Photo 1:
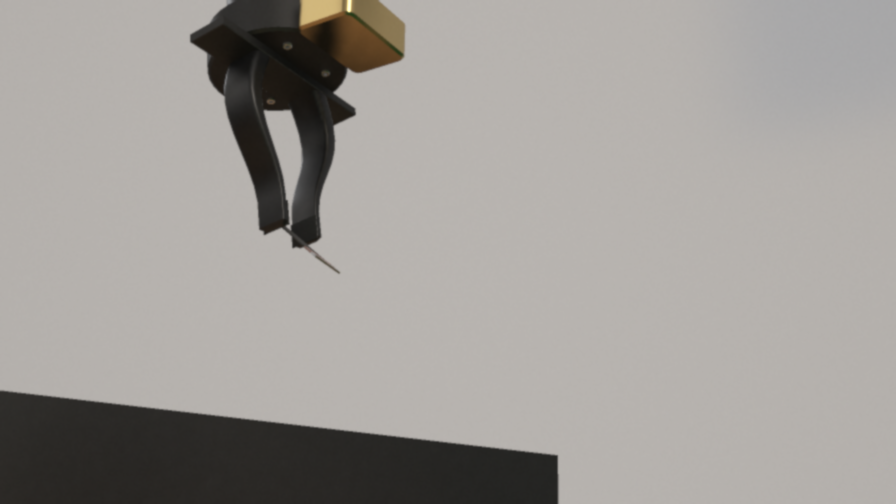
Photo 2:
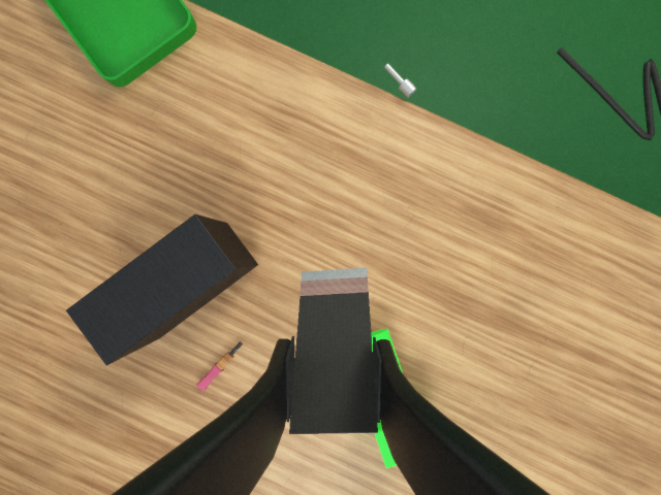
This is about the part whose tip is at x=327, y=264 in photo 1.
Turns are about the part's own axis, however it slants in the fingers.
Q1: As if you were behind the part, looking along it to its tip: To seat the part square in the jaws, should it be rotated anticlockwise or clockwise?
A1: clockwise
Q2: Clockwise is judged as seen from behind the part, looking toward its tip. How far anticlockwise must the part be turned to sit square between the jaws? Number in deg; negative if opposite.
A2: -7
